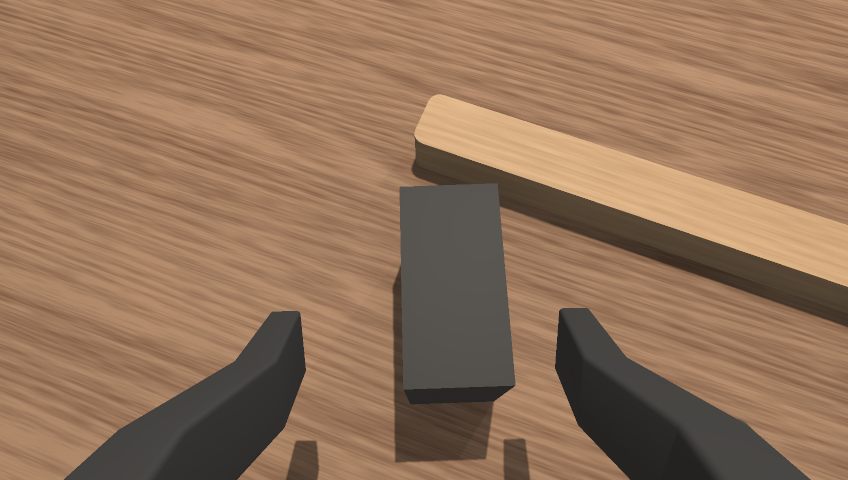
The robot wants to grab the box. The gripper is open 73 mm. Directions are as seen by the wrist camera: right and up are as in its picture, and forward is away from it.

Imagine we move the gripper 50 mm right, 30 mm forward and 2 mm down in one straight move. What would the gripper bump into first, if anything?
The box
